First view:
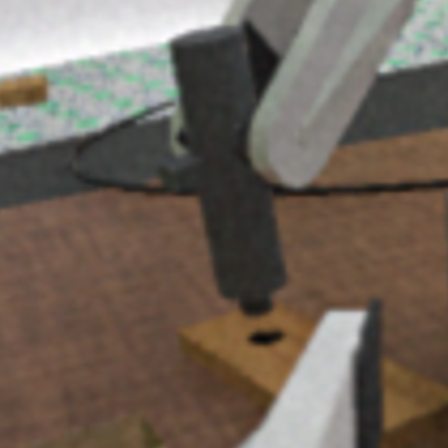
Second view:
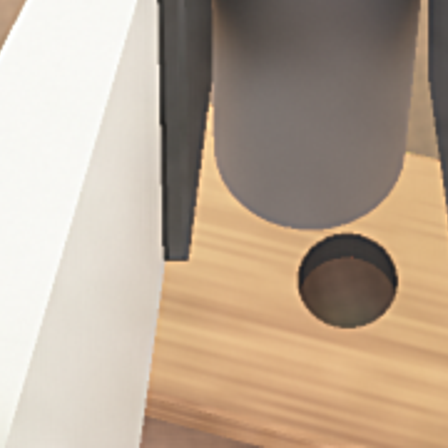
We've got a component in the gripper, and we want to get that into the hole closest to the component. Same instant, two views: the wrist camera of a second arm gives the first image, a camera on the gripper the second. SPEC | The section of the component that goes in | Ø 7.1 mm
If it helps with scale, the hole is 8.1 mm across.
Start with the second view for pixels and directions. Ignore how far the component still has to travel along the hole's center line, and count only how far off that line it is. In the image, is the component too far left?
Yes

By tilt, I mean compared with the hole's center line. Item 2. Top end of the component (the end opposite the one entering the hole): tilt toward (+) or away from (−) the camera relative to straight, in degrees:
-5°

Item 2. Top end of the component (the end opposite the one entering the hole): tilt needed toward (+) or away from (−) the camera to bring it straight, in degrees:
5°

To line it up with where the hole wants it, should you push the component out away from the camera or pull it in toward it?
Pull in

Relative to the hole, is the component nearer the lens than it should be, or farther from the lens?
Farther

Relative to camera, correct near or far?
Near

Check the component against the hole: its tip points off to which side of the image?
Left

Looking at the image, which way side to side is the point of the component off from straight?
Left

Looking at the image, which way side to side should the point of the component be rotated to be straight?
Right
